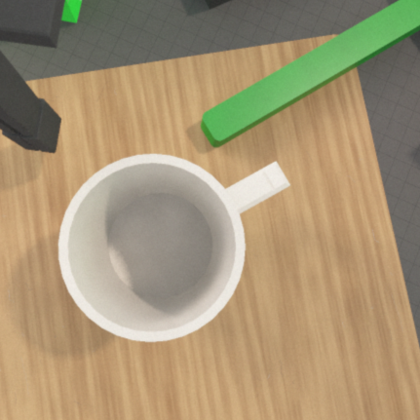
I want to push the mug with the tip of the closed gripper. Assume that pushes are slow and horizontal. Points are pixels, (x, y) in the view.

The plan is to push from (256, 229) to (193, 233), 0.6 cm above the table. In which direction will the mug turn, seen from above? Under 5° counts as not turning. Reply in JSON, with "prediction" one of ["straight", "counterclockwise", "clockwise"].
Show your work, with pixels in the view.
In the view, it goes mostly left.
The center of mass is at (168, 238).
The push's line passes through the center of mass.
Pushing left, through the center of mass, slides it with almost no turn.
Answer: {"prediction": "straight"}
